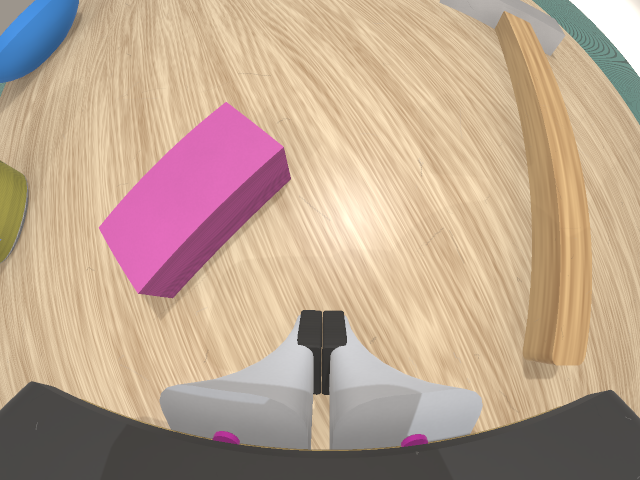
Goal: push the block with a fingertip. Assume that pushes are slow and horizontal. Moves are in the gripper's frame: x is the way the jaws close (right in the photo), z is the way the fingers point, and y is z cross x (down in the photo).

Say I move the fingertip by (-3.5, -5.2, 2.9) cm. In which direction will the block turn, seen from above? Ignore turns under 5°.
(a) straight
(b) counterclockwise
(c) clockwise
b
